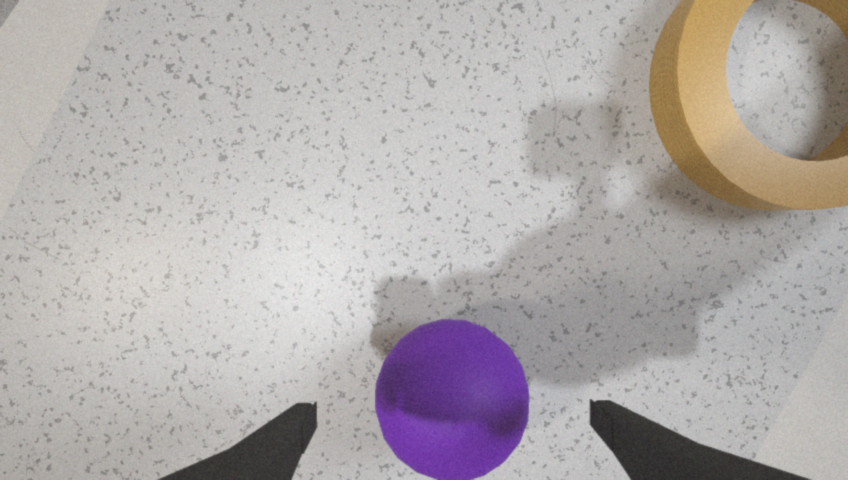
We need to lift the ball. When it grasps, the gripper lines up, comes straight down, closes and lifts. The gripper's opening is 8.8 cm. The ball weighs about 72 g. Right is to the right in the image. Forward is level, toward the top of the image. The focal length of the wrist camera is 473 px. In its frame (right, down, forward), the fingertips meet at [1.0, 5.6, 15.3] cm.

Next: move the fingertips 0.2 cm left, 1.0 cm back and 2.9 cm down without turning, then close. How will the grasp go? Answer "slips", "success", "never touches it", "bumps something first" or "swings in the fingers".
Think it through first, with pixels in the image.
Open fingertips: [329, 408] and [557, 406]
Their height above the table: 3.8 cm
Way in: clear.
The fingers overlap it by 2.3 cm from their tips.
Width at the pads: 5.8 cm
Once gripped, the pads press on it about 10° from head-on.
Weight: about 72 g
Center of mass: [451, 396], 0.2 cm horizontally from the middle of where it's gripped
The pads can hold that.
Answer: success

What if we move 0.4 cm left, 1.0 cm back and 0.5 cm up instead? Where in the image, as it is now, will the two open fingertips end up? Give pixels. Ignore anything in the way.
[302, 452] and [583, 449]

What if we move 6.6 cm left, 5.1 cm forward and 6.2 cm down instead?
[199, 244] and [395, 242]

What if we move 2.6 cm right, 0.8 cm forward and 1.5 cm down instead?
[399, 373] and [647, 371]

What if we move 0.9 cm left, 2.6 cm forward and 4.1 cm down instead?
[317, 309] and [533, 307]
